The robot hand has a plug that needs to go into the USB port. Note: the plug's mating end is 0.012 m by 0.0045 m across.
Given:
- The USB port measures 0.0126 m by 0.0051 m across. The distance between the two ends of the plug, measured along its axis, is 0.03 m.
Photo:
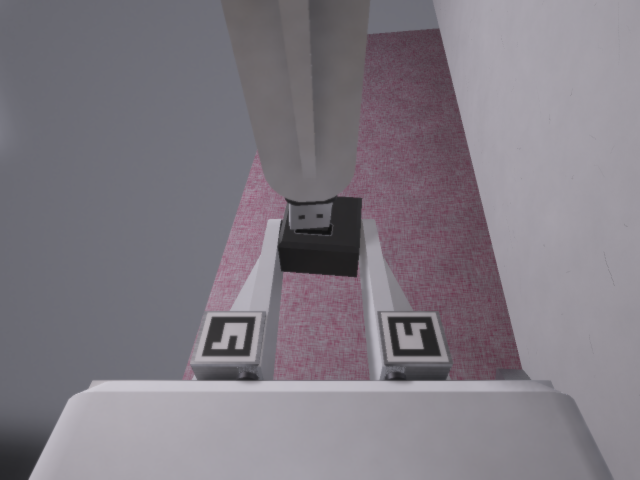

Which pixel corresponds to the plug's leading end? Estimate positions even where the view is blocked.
(309, 223)
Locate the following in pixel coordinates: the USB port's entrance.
(313, 228)
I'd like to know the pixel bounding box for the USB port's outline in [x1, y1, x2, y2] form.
[294, 222, 332, 235]
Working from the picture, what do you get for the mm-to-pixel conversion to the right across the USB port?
2.9
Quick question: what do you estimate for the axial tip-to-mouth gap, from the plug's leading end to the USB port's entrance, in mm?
13.1 mm
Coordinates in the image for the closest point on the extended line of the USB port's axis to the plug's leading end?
(312, 201)
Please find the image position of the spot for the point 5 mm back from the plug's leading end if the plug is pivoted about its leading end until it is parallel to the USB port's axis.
(308, 211)
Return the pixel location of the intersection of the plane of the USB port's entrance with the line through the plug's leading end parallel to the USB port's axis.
(310, 249)
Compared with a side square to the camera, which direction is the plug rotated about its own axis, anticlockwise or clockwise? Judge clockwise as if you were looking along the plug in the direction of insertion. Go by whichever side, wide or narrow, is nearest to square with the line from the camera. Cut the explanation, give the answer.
anticlockwise
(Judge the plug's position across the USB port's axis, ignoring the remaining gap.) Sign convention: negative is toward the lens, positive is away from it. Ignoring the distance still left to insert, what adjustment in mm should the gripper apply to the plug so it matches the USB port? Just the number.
9.1
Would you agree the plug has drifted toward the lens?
Yes
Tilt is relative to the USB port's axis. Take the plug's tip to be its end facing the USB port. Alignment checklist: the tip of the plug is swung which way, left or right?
left
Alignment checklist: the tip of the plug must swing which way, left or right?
right
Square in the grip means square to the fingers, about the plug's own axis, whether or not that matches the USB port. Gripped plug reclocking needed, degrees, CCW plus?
-6°
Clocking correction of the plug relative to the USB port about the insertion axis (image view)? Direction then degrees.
CW 14 deg
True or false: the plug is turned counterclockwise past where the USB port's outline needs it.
True
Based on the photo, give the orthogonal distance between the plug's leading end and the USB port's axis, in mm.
9.2 mm
